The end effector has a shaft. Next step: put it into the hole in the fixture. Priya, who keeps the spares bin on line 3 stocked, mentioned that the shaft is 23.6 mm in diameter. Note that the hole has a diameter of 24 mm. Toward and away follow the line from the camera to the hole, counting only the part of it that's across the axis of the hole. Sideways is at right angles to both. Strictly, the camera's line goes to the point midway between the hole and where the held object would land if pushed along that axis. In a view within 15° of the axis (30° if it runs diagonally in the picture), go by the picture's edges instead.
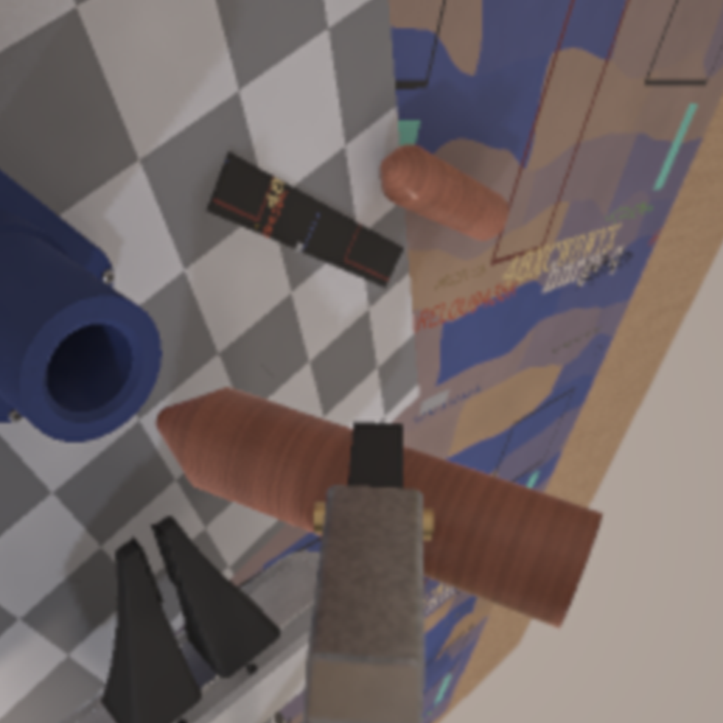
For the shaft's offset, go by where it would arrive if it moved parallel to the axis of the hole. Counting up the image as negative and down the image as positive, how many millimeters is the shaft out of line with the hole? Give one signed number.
-1.2 mm
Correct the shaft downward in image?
Yes
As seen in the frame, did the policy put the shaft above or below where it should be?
Above
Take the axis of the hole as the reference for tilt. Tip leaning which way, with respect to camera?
Toward the camera.
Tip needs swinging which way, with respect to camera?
Away from the camera.
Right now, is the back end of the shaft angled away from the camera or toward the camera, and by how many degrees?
Away from the camera, 8 degrees
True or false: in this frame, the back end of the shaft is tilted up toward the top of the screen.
True
